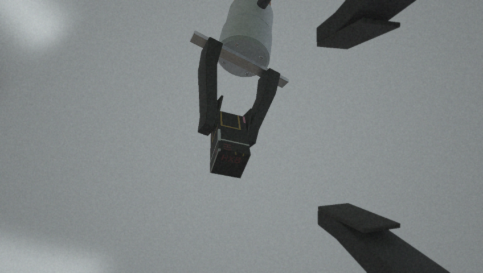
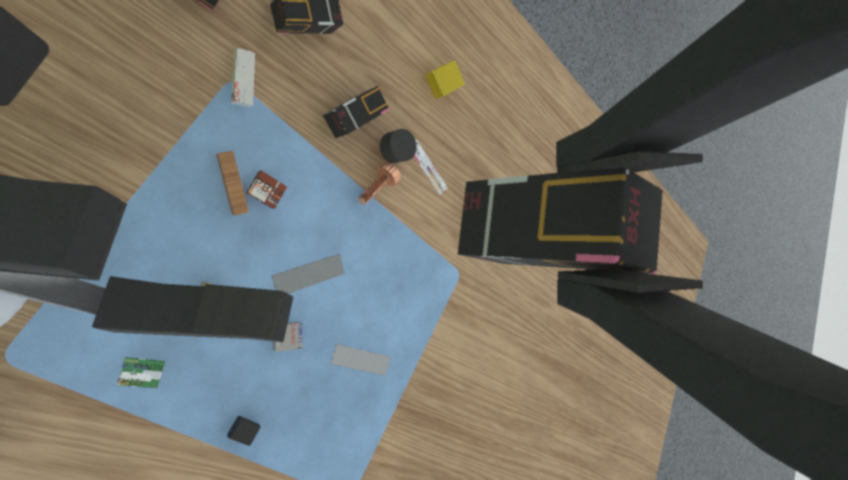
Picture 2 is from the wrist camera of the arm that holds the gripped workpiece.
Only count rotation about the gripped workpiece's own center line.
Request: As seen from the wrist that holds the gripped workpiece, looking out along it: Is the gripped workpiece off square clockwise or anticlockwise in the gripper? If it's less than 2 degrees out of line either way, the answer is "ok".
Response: clockwise
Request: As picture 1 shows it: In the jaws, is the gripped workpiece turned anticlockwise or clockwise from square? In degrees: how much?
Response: anticlockwise, 11 degrees
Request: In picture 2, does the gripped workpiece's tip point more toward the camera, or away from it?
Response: away
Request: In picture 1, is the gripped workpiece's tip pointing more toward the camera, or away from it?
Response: toward
